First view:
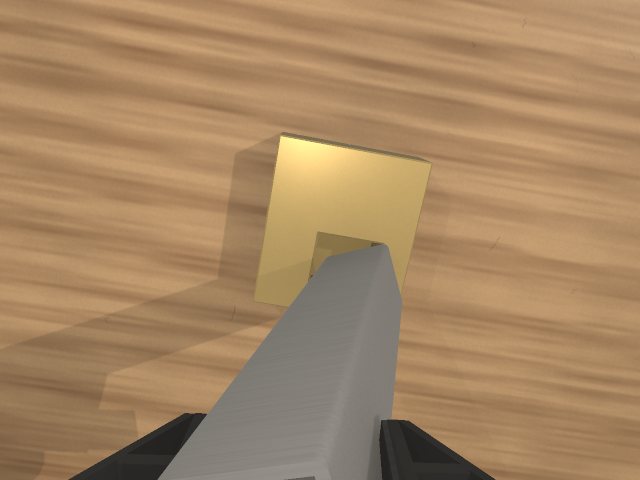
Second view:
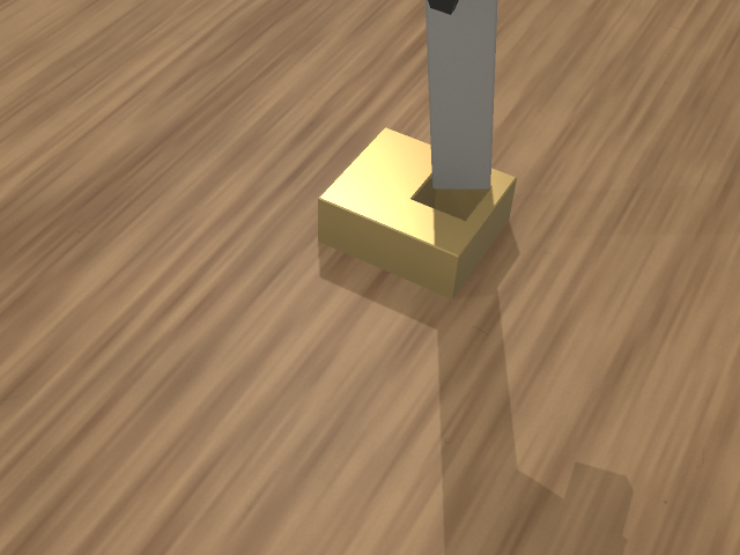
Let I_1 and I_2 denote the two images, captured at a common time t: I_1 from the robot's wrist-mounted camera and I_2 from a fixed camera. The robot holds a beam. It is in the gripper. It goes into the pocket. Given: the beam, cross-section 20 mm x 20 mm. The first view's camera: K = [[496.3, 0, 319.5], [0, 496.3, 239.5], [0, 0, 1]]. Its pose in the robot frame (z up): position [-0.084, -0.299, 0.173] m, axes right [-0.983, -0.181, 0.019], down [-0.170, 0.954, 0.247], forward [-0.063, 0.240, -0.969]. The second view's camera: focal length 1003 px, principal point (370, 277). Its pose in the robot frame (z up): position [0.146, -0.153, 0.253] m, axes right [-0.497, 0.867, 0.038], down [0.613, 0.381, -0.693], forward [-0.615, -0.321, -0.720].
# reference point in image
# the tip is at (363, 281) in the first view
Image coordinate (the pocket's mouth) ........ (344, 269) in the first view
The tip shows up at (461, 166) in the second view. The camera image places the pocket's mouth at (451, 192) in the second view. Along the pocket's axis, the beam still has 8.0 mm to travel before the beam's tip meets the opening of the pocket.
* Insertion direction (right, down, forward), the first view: [-0.02, -0.25, 0.97]
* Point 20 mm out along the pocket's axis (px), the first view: (349, 290)
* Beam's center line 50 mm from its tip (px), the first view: (338, 347)
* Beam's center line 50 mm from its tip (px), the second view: (461, 62)
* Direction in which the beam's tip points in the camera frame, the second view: [0.08, 0.55, 0.83]
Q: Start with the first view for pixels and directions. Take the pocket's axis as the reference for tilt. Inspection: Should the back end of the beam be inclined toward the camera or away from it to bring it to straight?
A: The back end should be inclined 5.8° away from the camera.
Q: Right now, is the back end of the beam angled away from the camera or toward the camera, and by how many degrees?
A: Toward the camera, 5.8 degrees
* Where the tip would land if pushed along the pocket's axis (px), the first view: (360, 273)
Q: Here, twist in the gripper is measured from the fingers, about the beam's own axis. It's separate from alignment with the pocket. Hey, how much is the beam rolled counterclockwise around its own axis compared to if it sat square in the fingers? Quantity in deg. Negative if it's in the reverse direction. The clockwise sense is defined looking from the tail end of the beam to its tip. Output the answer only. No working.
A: 18.2
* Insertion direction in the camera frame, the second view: [-0.04, 0.69, 0.72]
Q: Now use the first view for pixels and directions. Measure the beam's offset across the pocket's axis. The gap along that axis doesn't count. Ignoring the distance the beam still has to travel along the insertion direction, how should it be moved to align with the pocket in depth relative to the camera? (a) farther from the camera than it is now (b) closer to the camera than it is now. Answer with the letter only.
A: b
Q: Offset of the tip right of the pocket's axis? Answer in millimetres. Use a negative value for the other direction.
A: 4.8
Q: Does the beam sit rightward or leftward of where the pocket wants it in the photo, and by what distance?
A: Rightward, 4.8 mm
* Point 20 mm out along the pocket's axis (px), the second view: (457, 147)
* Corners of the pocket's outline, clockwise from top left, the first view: (318, 233), (382, 244), (368, 303), (307, 293)
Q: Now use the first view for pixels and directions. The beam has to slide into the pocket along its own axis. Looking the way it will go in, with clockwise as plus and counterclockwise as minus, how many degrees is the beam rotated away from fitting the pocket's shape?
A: -26.1°
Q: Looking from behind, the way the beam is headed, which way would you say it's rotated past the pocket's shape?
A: Counterclockwise.
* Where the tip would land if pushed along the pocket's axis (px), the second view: (459, 184)
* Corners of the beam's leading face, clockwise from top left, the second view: (433, 144), (490, 144), (490, 189), (432, 189)
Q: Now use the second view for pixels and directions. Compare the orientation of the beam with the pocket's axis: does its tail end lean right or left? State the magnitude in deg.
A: Left, 4.9 degrees
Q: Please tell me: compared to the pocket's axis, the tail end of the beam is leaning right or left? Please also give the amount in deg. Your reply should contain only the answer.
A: Left, 4.9 degrees
